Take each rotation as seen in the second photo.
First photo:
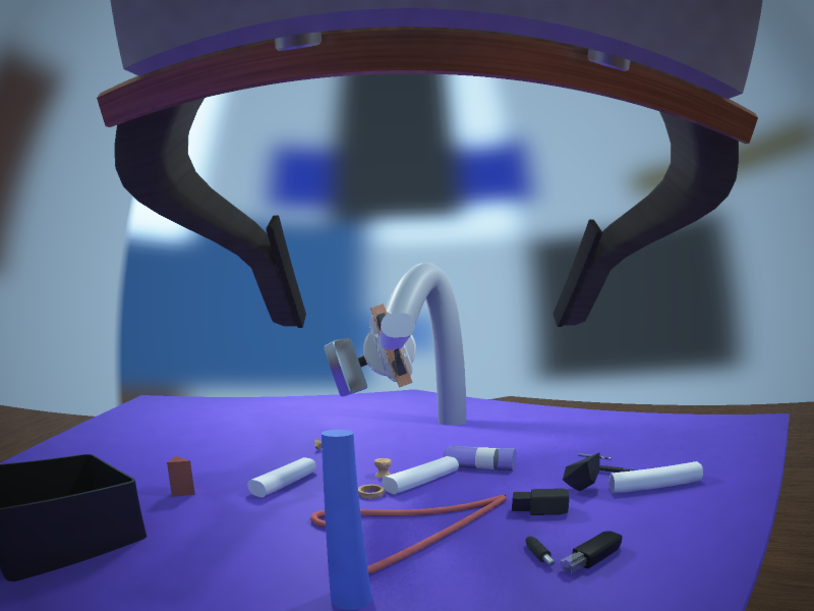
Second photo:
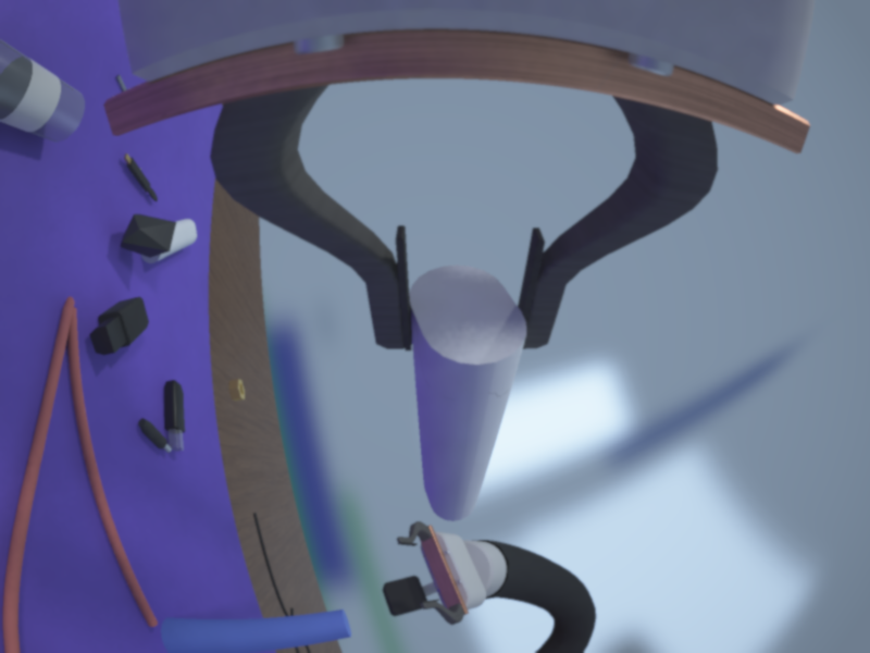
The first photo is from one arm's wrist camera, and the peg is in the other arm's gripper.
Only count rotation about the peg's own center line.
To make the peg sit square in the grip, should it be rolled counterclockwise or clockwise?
clockwise

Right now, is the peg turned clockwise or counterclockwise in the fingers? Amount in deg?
counterclockwise, 18 degrees
